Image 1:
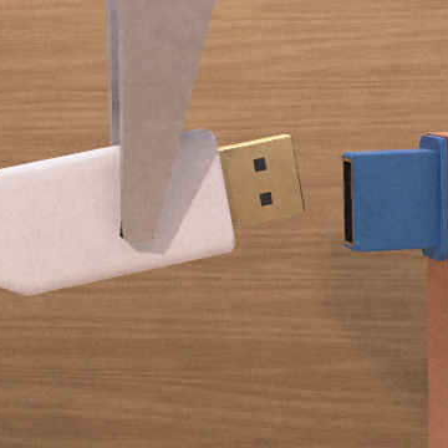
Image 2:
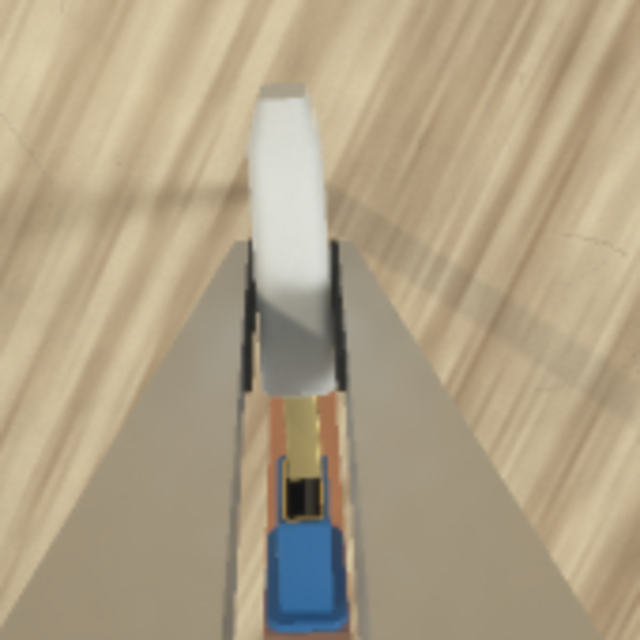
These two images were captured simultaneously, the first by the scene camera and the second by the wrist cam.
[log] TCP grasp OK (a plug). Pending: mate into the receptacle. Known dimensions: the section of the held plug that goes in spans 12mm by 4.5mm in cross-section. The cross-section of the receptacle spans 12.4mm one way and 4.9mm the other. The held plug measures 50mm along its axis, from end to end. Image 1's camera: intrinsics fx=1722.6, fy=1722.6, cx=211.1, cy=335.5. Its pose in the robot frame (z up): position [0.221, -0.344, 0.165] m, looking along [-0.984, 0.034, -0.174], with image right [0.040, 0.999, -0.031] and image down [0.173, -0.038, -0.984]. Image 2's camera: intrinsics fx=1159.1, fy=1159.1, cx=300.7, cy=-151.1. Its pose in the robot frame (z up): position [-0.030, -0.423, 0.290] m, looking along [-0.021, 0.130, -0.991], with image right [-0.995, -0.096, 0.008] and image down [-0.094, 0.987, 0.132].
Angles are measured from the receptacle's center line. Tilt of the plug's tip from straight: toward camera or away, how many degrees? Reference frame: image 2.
Toward, 9°

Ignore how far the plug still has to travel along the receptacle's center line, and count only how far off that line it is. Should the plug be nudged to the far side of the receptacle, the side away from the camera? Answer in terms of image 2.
Yes

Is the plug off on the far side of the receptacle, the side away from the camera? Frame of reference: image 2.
No

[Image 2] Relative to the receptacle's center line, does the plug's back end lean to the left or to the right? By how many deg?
Left, 2 degrees

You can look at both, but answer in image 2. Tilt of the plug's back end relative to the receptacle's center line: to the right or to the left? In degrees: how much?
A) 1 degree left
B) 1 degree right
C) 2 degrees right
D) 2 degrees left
D
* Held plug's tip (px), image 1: (295, 173)
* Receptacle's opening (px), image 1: (348, 201)
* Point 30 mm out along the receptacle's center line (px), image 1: (154, 211)
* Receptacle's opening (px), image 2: (302, 487)
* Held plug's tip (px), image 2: (305, 456)
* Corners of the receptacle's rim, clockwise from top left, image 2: (285, 459), (319, 458), (321, 518), (285, 519)
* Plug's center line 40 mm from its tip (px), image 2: (286, 163)
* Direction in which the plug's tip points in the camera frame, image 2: [0.06, 1.00, -0.02]
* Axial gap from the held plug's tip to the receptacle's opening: 8 mm
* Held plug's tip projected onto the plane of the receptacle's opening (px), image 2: (306, 510)
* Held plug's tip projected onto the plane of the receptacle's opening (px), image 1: (346, 170)

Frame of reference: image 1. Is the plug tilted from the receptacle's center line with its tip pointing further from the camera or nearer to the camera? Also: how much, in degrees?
Further, 1 degree

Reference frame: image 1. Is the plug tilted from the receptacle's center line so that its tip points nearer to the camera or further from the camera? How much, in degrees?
Further, 1 degree
